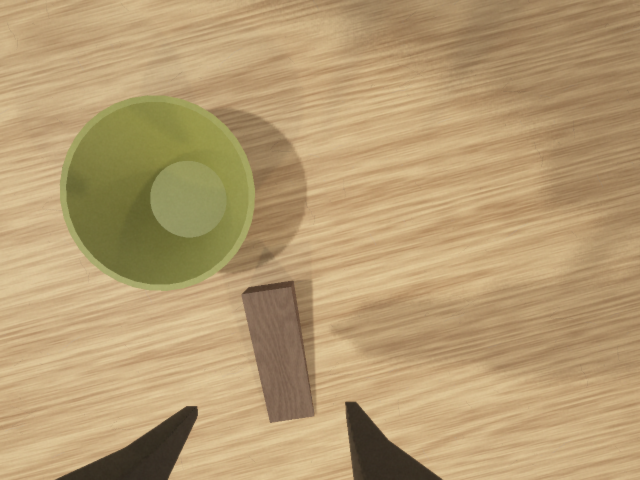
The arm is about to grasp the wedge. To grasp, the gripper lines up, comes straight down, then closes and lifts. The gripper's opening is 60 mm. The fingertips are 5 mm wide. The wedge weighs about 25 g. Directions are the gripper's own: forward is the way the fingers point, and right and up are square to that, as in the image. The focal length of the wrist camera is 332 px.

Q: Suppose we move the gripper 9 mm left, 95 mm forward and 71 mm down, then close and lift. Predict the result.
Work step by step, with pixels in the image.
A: Open fingertips: (238, 430) and (323, 427)
Their height above the table: 9 mm
Way in: clear.
Between the pads: nothing. They close 6 mm short of it.
Answer: The fingers miss it, and close on air.
